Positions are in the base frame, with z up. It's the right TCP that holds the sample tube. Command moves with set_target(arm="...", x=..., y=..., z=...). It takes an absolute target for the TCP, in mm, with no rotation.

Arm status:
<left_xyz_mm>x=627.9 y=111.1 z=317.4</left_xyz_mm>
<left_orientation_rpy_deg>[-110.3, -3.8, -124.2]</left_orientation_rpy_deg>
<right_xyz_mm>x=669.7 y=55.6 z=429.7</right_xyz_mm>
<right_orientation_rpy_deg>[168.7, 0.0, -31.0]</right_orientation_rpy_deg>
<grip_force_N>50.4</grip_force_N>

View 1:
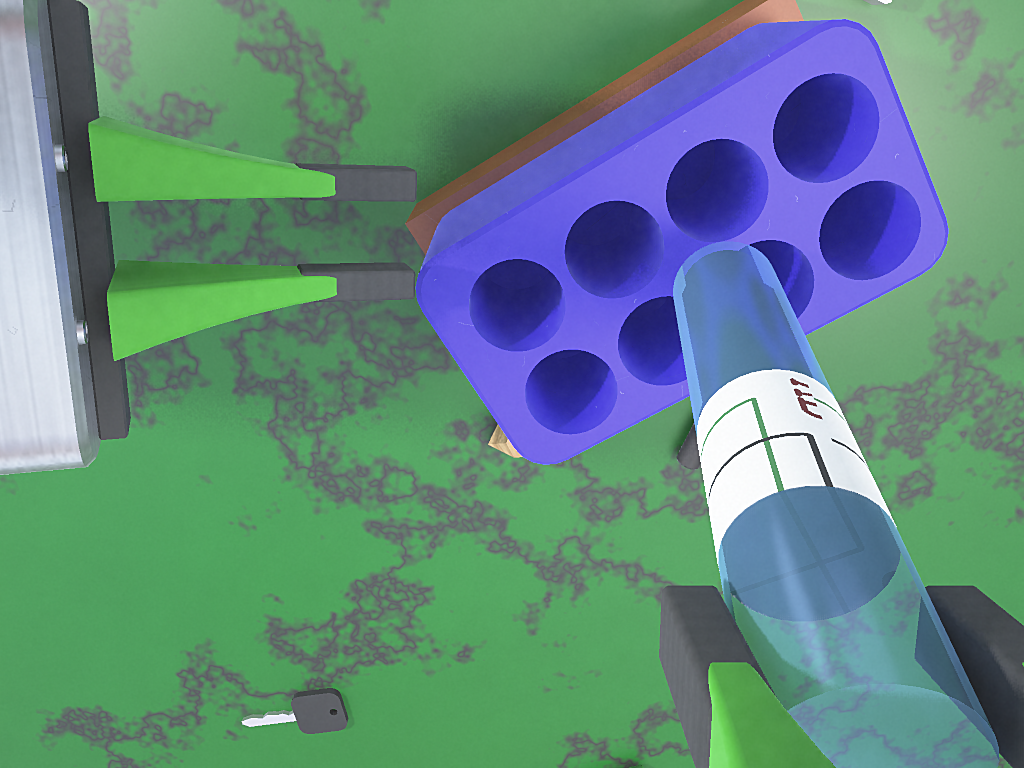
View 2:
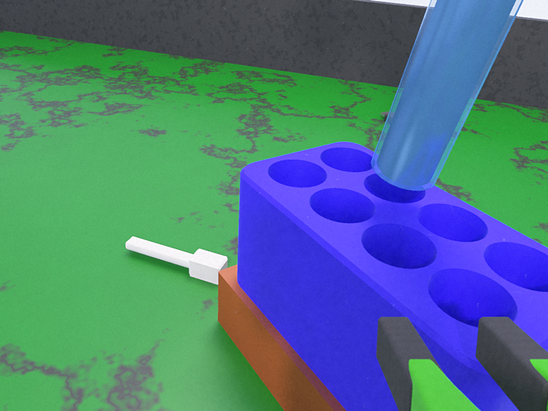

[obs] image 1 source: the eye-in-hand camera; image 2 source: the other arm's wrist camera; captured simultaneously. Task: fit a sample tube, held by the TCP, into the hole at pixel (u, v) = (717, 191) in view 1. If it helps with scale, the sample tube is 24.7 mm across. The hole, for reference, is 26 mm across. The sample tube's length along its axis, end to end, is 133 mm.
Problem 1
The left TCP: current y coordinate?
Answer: 111.1
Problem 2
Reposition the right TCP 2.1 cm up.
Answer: set_target(arm="right", x=669.7, y=55.6, z=450.7)
